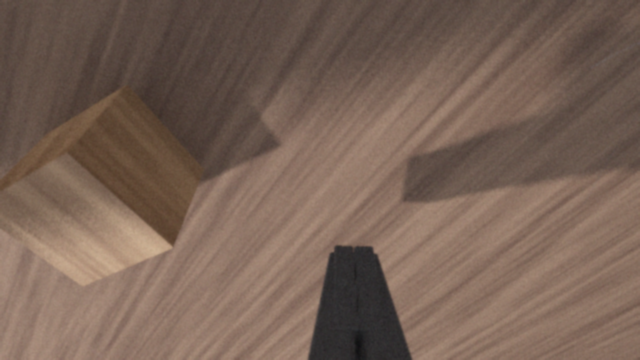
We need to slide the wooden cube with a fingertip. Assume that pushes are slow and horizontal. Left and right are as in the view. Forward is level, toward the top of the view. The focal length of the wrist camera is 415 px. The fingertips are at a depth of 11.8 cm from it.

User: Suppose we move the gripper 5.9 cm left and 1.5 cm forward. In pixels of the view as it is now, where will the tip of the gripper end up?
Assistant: [132, 227]

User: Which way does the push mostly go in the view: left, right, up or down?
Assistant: left

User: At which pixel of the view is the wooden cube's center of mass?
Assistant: [104, 186]

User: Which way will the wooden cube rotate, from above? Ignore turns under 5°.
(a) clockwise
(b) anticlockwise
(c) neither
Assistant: c
